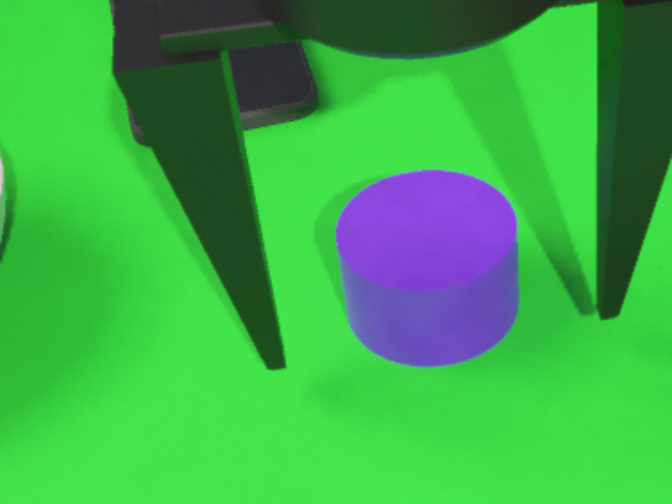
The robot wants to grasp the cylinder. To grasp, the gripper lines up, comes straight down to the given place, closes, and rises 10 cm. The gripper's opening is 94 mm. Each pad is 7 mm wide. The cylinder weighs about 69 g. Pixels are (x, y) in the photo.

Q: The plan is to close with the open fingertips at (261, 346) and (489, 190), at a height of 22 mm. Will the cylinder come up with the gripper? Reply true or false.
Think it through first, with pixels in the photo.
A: Way in: clear.
The fingers overlap it by 10 mm from their tips.
Width at the pads: 54 mm
Once gripped, the pads press on it about 5° from head-on.
Weight: about 69 g
Center of mass: (429, 266), 7 mm horizontally from the middle of where it's gripped
The pads can hold that.
Answer: true
